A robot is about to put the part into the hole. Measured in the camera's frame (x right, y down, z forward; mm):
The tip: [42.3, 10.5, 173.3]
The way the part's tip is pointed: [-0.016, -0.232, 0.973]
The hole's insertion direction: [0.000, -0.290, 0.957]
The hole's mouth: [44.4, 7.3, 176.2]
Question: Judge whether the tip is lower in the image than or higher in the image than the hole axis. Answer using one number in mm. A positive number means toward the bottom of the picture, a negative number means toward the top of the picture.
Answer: 2.3

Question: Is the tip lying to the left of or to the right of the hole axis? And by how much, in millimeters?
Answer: 2.1 mm left

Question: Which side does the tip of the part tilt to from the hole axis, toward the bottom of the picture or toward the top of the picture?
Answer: down

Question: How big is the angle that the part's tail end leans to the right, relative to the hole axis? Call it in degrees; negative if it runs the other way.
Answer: 0.9
